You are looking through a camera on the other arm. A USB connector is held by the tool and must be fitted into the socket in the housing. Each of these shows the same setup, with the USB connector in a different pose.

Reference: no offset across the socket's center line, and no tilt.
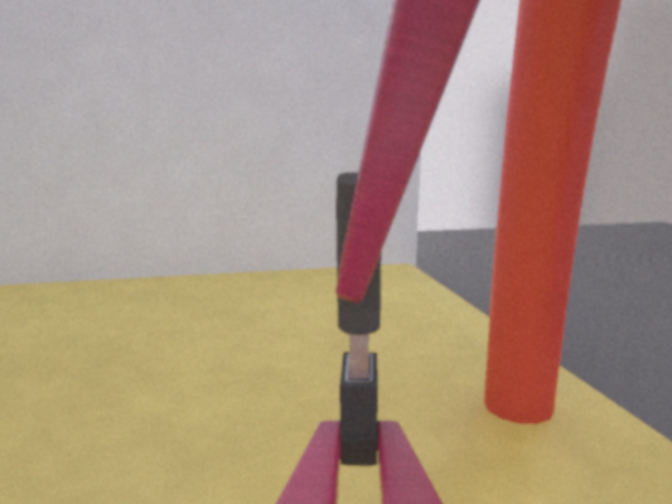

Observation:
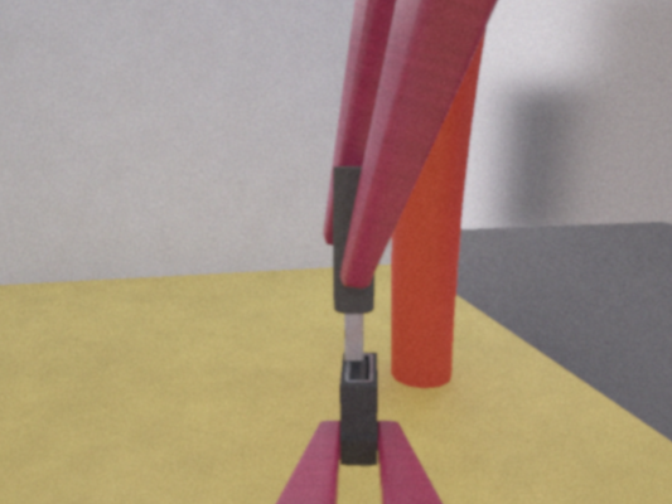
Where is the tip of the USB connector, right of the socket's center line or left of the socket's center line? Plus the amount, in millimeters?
Left, 1 mm
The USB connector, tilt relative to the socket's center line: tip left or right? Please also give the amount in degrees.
0°
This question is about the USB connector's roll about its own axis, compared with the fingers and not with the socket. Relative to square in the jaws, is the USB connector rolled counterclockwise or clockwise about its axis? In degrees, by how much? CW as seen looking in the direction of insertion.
Clockwise, 11°
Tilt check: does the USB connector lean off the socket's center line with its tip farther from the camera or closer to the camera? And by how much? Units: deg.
Closer, 8°
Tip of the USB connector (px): (353, 352)
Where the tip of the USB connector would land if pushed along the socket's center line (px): (353, 355)

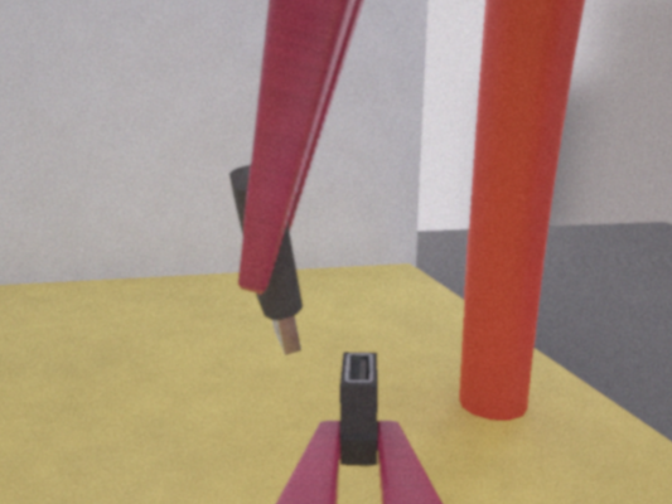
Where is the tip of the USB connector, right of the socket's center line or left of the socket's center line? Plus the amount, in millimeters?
Left, 18 mm
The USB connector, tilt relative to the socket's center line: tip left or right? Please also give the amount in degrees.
Right, 6°
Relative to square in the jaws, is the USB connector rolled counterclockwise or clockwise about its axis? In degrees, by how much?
Counterclockwise, 21°
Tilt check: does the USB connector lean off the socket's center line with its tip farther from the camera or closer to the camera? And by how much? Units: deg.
Farther, 12°
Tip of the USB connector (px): (287, 340)
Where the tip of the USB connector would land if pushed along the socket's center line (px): (287, 345)

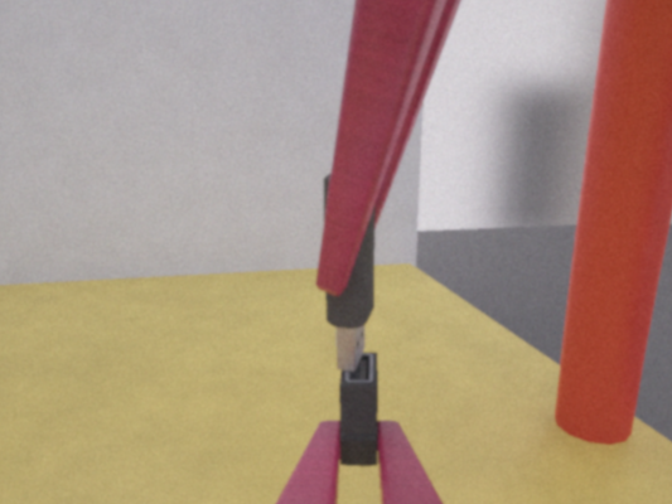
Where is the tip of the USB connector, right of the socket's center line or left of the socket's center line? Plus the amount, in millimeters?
Left, 2 mm
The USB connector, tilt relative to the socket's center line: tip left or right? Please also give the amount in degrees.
0°
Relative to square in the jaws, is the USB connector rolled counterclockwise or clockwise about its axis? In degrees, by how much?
0°
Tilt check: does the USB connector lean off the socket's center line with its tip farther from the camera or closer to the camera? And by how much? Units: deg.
Farther, 1°
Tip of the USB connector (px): (351, 358)
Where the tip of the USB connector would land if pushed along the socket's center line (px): (351, 359)

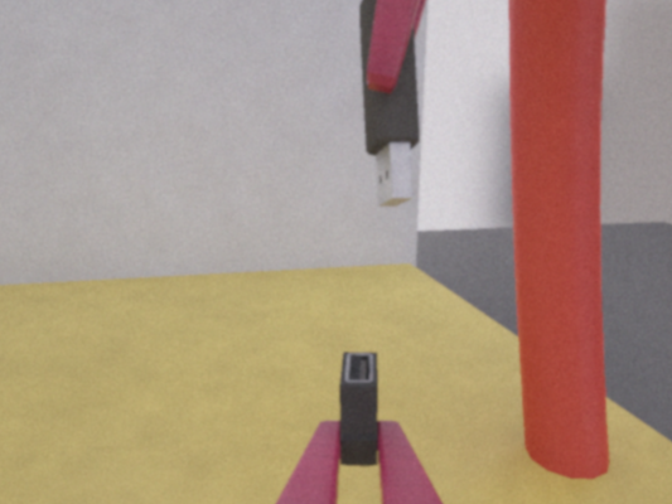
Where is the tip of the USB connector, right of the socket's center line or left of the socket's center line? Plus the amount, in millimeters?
Right, 8 mm
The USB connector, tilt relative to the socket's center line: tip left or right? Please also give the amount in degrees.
Right, 3°
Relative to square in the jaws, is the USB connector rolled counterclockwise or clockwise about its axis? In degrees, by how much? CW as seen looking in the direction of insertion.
Counterclockwise, 15°
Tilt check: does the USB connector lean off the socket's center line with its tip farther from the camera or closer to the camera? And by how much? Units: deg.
Closer, 21°
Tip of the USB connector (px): (394, 203)
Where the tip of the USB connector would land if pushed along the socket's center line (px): (391, 364)
